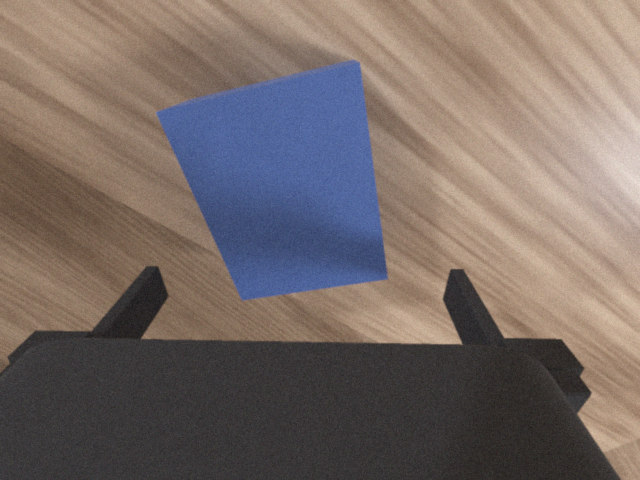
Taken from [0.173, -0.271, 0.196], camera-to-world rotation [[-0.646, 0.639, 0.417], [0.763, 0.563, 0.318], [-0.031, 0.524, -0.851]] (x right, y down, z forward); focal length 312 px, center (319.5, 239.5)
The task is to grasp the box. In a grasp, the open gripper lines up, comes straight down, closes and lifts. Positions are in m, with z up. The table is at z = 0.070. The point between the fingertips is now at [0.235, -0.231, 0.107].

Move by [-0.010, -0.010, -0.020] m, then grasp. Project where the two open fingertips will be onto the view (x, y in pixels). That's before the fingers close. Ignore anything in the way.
[174, 223] and [435, 225]

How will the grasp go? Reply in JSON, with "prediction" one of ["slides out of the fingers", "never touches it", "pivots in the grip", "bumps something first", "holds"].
{"prediction": "holds"}
